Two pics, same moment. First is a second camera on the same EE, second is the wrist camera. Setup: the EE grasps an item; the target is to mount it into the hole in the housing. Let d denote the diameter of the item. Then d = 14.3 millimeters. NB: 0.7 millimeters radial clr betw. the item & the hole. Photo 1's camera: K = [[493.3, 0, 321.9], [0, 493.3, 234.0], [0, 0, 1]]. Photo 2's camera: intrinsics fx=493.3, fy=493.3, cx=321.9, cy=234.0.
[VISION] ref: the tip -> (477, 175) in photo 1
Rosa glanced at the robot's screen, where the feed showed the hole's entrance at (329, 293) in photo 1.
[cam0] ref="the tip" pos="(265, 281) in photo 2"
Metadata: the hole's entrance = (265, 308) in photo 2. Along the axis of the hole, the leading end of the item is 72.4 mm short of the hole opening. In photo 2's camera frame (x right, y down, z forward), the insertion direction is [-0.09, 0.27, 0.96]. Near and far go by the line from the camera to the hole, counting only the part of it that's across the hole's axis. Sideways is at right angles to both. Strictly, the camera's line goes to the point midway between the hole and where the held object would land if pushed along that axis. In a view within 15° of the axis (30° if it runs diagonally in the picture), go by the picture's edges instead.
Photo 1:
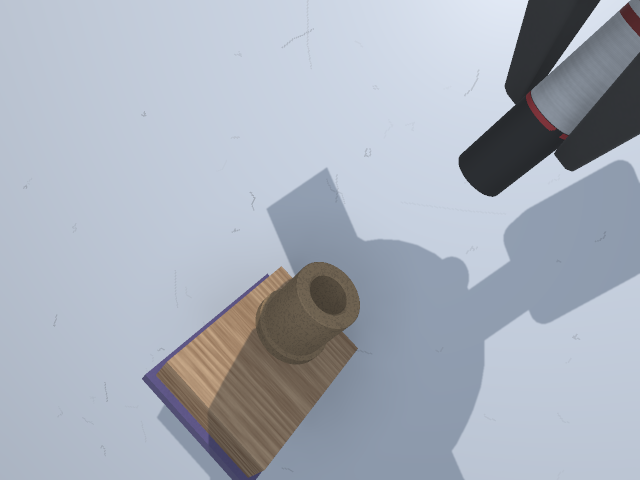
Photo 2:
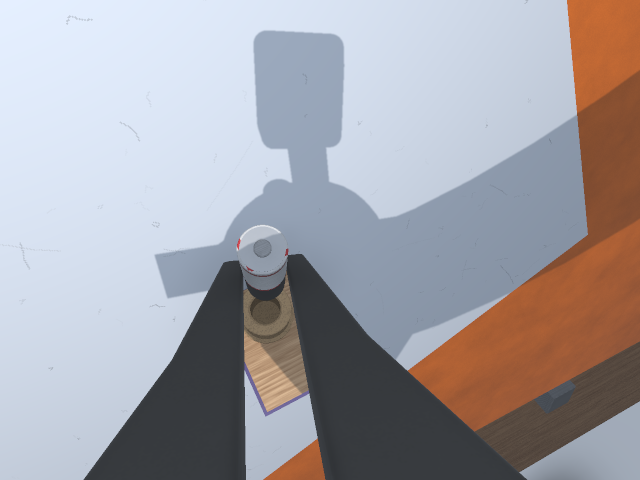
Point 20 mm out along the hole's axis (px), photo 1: (360, 267)
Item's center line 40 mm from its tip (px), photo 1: (617, 58)
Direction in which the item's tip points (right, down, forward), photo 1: [-0.51, 0.53, 0.68]
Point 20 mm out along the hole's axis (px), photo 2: (264, 303)
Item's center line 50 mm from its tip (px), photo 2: (262, 248)
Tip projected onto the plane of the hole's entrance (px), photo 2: (268, 307)
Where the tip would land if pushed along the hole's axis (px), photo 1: (333, 296)
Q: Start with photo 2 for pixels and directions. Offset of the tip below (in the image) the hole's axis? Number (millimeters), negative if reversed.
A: -1
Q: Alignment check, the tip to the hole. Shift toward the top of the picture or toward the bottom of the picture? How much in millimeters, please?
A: Down, 1 mm
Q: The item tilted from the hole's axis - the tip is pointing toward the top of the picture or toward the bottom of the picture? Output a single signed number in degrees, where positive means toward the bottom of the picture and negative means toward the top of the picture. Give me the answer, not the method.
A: 0
